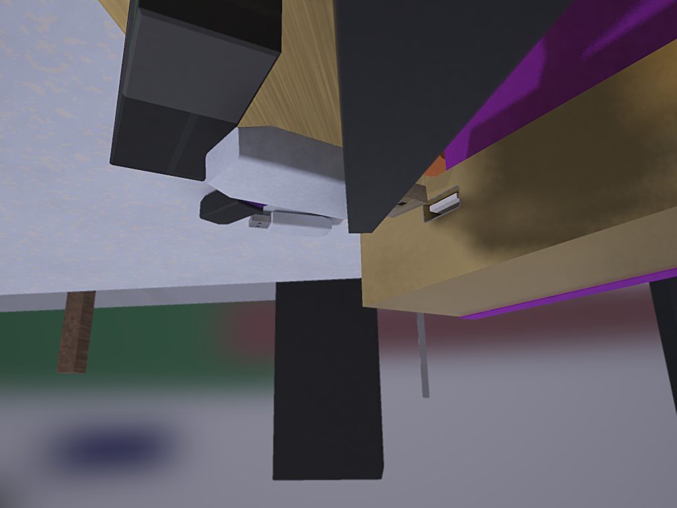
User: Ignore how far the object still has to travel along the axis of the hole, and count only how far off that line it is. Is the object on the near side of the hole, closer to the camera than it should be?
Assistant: No

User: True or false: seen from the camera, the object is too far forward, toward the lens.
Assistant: False

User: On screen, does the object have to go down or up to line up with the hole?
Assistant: Up

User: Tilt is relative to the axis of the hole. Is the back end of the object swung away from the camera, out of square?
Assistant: No
